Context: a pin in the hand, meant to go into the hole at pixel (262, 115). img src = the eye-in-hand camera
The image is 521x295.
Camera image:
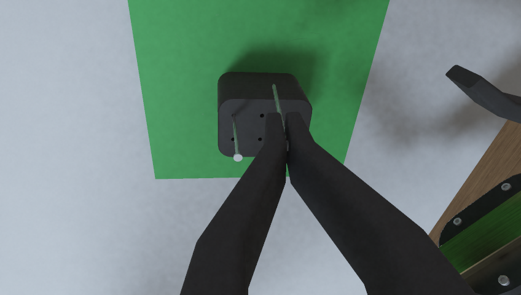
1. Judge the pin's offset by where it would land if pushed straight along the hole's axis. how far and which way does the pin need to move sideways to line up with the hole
11 mm left
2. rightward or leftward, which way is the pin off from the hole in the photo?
rightward
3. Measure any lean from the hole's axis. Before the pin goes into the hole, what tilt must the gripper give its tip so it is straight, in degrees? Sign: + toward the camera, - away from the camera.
+2.5°
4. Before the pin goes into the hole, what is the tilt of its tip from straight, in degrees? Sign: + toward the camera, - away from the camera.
-2.5°
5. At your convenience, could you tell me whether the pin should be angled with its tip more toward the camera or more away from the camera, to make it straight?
Toward
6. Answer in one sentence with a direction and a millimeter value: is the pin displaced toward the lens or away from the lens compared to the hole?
It is displaced 16 mm toward the lens.
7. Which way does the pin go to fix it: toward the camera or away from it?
Away from the camera, 16 mm.
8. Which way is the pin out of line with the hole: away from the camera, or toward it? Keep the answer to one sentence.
It is out of line toward the camera.
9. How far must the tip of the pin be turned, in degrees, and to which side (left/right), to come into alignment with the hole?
3.8 degrees, left
